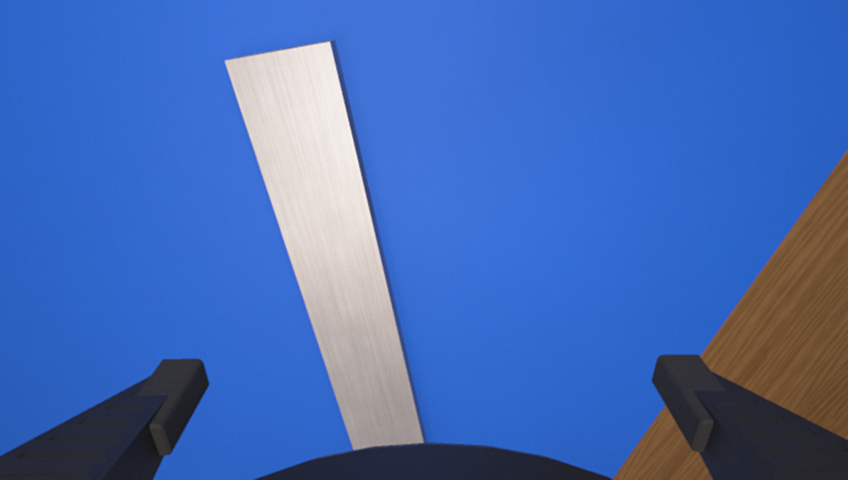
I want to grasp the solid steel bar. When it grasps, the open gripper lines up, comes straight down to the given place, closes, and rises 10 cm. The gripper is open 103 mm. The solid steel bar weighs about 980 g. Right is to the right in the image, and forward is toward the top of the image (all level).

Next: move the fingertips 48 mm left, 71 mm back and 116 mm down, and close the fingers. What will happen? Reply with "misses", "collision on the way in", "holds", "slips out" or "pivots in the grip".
holds

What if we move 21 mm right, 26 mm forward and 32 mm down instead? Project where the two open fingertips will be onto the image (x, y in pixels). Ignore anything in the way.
(313, 213) and (701, 208)

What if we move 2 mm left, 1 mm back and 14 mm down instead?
(220, 339) and (621, 335)

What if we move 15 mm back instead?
(220, 419) and (639, 416)

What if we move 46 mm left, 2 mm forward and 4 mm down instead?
(20, 353) and (453, 350)

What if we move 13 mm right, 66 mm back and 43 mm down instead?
(323, 427) and (600, 425)

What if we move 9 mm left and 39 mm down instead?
(231, 282) and (570, 278)

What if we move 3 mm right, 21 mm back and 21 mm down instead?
(262, 376) and (616, 373)
